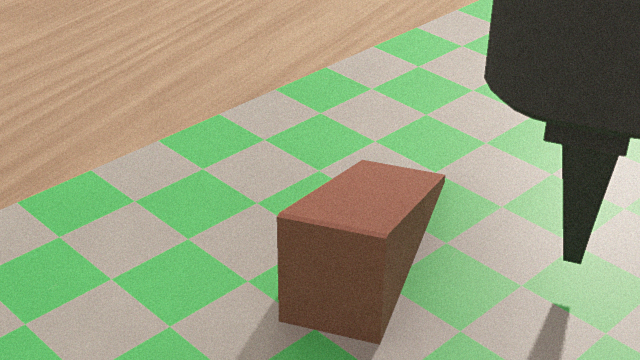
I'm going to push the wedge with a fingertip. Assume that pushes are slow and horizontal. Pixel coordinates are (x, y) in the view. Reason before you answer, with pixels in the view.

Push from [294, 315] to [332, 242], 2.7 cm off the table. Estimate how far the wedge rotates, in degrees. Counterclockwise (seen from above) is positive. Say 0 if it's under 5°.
Center of mass: [360, 234]
The line of the push goes through the center of mass.
That leaves almost no lever to turn it.
Answer: 0
